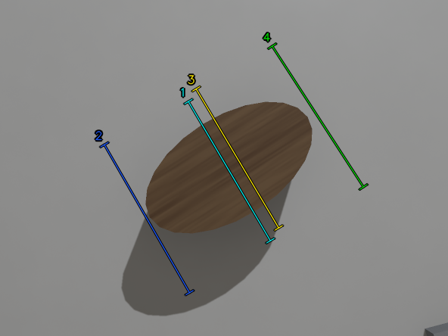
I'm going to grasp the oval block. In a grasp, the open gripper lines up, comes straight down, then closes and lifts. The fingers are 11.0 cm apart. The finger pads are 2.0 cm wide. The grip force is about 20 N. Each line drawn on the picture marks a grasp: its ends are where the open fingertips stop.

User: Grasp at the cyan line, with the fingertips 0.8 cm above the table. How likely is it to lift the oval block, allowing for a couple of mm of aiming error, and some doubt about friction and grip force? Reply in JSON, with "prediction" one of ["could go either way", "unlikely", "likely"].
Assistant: {"prediction": "likely"}
